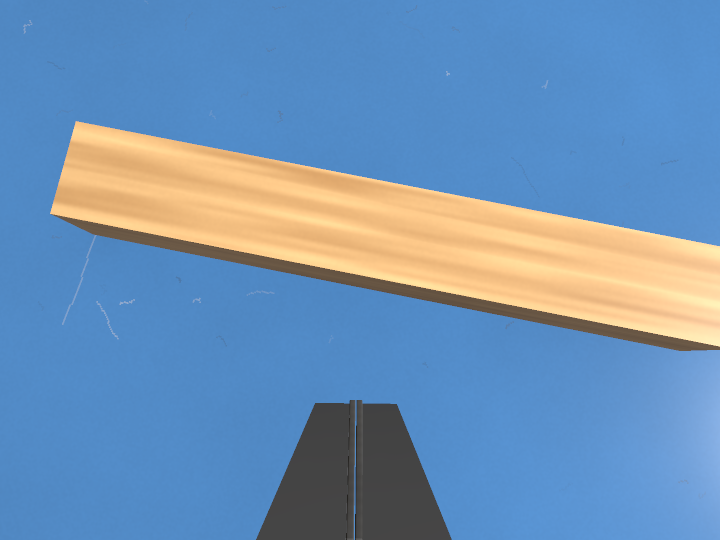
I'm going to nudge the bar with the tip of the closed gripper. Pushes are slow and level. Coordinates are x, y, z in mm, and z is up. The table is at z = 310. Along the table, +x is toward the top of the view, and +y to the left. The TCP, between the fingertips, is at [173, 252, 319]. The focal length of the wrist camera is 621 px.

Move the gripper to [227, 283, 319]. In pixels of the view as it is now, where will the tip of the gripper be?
[201, 162]

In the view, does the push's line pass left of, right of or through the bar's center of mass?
Left of it

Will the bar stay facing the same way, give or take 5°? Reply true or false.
false

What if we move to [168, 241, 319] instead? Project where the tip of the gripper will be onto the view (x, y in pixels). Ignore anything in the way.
[409, 459]

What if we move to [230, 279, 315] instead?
[229, 154]
